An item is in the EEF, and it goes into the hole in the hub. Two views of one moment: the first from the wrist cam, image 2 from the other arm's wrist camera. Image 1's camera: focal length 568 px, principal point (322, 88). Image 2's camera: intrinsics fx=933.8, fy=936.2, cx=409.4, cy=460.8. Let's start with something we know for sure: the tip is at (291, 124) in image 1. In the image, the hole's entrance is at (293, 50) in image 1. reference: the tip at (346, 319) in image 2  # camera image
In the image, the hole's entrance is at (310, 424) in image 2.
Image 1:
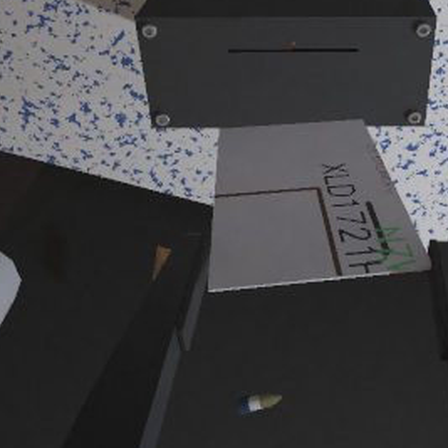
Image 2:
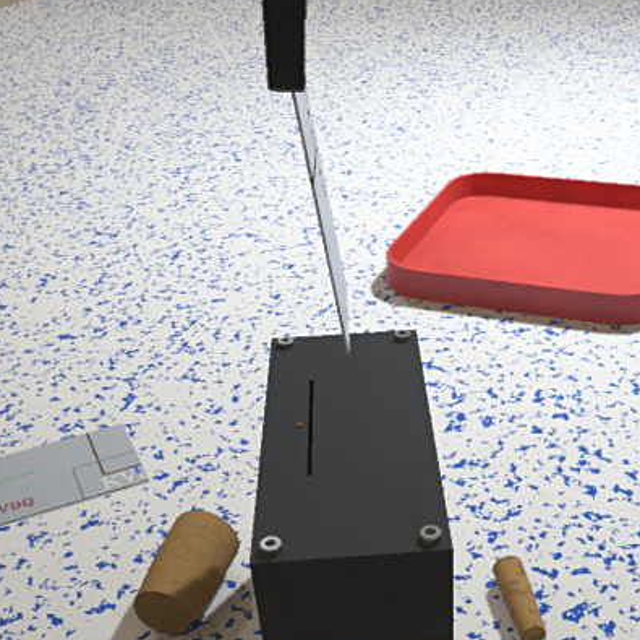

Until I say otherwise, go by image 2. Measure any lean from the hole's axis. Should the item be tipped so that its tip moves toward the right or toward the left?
Its tip should move toward the left.
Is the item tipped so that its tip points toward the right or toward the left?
Its tip points toward the right.
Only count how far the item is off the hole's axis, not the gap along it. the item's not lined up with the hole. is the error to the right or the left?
to the right
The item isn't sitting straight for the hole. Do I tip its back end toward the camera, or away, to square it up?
Toward
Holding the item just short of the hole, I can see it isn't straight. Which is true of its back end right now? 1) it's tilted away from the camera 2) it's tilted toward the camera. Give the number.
1
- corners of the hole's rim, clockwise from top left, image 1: (230, 49), (356, 48), (356, 51), (230, 52)
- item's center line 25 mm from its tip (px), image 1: (298, 156)
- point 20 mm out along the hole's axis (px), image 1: (292, 72)
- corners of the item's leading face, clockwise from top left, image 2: (344, 290), (347, 290), (349, 353), (346, 353)
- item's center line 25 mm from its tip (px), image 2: (329, 236)
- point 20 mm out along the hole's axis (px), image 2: (304, 369)
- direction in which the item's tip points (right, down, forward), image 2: [0.16, 0.86, 0.49]
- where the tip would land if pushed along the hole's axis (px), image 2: (354, 421)
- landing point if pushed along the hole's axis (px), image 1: (293, 80)
